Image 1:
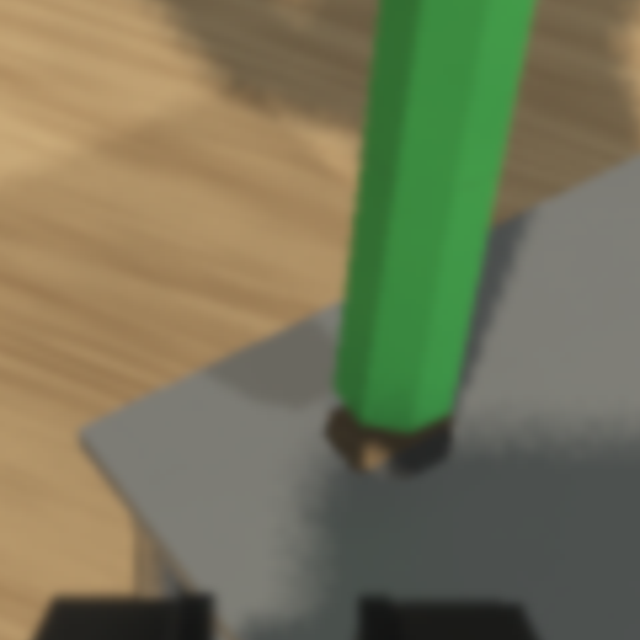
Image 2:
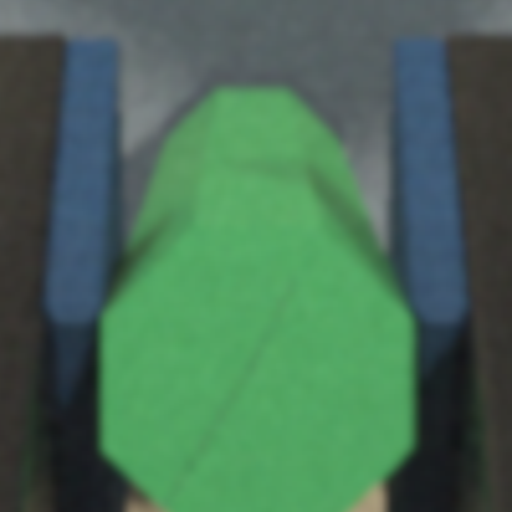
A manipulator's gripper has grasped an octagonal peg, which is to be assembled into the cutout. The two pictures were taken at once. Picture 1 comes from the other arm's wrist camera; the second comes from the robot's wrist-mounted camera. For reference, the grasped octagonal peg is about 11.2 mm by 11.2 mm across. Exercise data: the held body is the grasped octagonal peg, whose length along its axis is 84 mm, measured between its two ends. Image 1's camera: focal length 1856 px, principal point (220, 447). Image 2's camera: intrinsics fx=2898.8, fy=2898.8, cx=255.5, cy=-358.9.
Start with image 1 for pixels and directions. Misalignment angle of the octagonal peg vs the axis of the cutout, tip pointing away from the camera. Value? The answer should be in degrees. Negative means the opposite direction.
0
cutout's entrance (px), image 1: (389, 425)
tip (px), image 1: (395, 381)
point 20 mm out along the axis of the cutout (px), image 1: (412, 286)
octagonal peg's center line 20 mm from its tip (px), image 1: (419, 234)
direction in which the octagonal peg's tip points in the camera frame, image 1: [-0.03, 0.60, 0.80]
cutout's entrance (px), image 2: (252, 163)
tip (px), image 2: (252, 175)
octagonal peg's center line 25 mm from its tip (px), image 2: (253, 215)
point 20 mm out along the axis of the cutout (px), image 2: (252, 191)
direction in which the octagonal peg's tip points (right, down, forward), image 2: [0.00, 0.09, 1.00]
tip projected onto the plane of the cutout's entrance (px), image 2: (252, 167)
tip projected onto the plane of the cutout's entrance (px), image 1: (388, 424)
